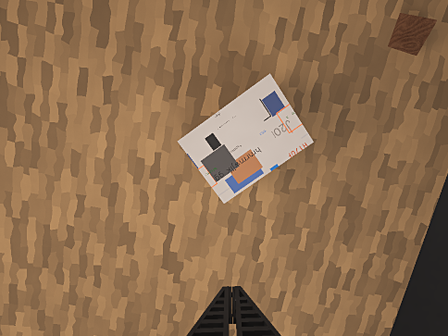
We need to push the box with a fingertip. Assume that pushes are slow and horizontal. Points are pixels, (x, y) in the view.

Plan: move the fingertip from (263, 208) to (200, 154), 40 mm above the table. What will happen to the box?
It slides, and turns clockwise by about 45° (seen from above).
